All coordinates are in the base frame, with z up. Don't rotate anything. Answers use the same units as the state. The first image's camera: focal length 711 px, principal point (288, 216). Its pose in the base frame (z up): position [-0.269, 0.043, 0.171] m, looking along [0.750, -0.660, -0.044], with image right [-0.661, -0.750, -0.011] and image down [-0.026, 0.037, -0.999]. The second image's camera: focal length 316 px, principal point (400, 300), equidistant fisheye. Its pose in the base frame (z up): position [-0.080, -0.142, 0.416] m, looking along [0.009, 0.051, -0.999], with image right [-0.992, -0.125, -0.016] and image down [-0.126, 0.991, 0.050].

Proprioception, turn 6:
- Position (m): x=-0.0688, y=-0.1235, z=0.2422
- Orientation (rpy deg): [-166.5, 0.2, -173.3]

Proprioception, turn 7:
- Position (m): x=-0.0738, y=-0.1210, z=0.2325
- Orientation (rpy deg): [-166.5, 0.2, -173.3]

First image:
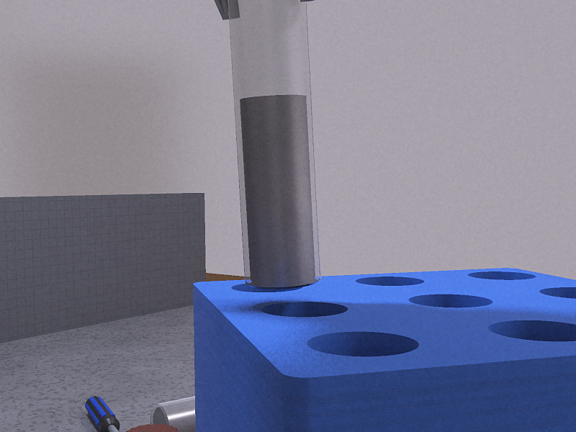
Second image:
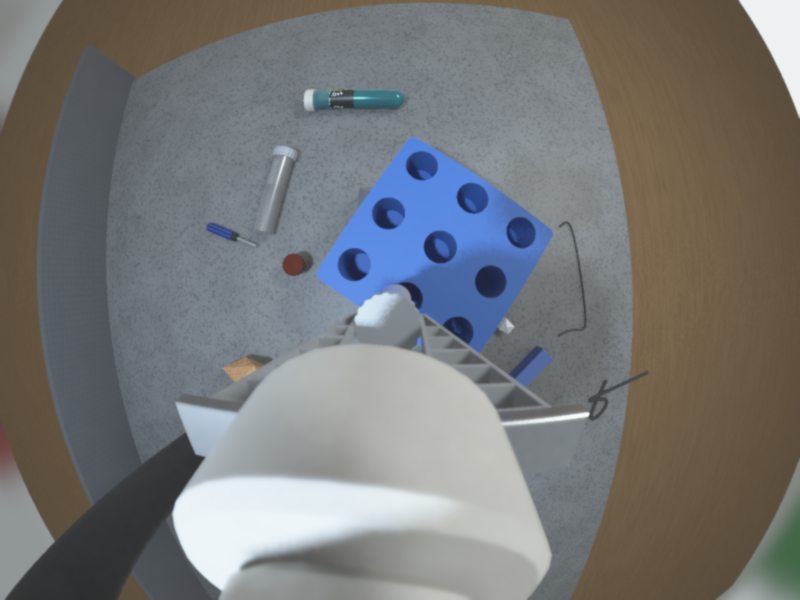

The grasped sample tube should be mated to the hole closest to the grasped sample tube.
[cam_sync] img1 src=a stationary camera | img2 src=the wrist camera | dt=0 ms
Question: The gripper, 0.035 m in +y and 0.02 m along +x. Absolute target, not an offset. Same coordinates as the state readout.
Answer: x=-0.0538, y=-0.0860, z=0.2325
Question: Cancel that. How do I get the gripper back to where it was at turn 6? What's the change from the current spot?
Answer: x=0.0050, y=-0.0025, z=0.0097
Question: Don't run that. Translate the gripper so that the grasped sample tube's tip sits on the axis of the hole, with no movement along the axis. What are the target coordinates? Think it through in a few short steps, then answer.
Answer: Now at x=-0.0738, y=-0.1210, z=0.2325
Move by x=-0.0095, y=-0.0017, z=0.0000
x: -0.0738 - 0.0095 = -0.0833
y: -0.1210 - 0.0017 = -0.1227
z: 0.2325 + 0.0000 = 0.2325
So: x=-0.0833, y=-0.1227, z=0.2325
